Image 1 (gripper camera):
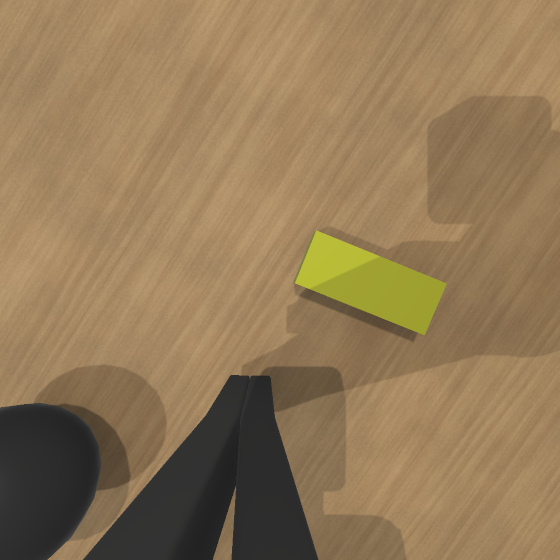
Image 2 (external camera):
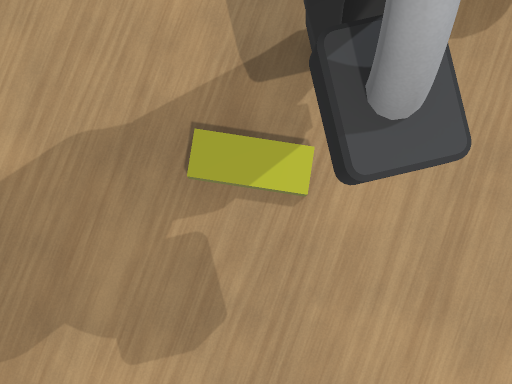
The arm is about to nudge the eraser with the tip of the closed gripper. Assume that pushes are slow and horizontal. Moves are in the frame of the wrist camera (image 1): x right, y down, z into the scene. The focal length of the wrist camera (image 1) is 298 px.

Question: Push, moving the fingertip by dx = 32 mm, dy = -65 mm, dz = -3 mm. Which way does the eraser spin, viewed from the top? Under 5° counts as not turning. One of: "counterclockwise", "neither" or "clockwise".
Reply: clockwise

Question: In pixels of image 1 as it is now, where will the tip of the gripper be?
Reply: (336, 227)

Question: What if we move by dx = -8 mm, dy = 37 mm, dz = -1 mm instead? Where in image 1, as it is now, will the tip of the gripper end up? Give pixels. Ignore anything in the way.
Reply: (228, 499)

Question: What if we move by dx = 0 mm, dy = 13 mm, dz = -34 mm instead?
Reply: (236, 500)
